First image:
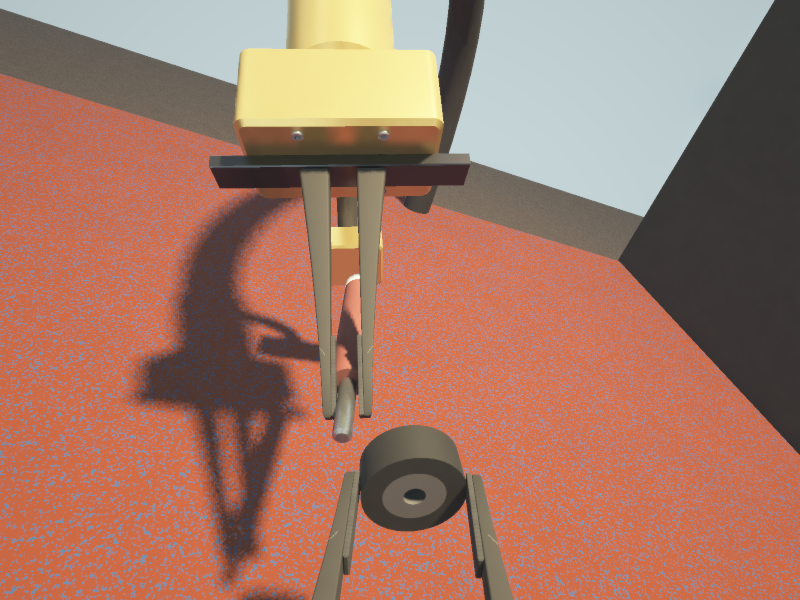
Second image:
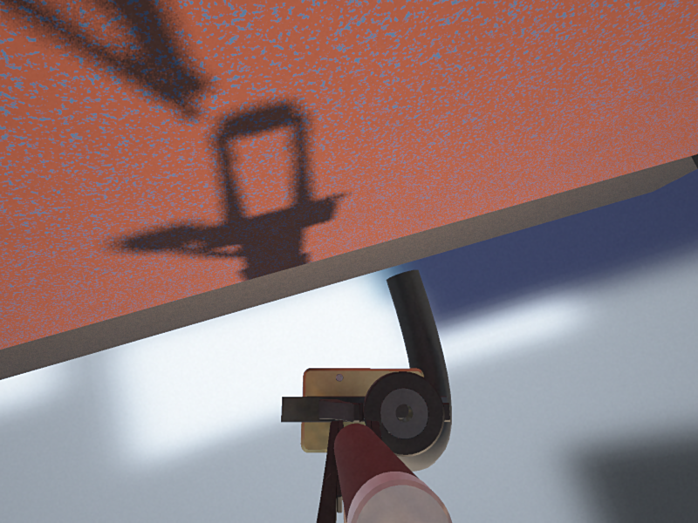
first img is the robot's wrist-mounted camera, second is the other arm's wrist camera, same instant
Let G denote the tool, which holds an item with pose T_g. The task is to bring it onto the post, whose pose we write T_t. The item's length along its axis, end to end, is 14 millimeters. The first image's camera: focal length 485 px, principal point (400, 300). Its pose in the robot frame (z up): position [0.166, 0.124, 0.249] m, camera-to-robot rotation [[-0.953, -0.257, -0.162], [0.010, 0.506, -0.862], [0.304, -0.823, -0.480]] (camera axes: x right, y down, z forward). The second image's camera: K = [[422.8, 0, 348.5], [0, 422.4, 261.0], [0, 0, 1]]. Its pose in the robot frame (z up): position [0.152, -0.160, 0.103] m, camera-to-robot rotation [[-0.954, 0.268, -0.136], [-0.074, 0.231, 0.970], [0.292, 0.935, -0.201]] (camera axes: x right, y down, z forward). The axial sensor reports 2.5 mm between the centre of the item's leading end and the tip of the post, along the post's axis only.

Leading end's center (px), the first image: (409, 460)
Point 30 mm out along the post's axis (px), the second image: (345, 426)
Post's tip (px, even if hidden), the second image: (350, 435)
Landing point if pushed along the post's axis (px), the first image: (408, 454)

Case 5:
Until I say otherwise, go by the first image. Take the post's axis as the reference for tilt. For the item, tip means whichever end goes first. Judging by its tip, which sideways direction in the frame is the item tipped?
Left

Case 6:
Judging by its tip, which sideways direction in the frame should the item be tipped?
Right
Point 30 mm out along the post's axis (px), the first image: (332, 519)
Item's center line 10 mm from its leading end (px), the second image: (401, 411)
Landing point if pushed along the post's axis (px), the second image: (405, 413)
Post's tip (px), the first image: (341, 438)
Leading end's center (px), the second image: (404, 413)
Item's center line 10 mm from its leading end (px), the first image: (412, 485)

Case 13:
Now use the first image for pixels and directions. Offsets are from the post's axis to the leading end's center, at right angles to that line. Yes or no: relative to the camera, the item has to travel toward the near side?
Yes

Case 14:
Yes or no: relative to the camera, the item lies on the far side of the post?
Yes

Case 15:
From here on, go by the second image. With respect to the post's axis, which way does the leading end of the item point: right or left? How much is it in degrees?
5° left

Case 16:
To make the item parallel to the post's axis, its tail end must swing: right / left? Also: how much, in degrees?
5° left
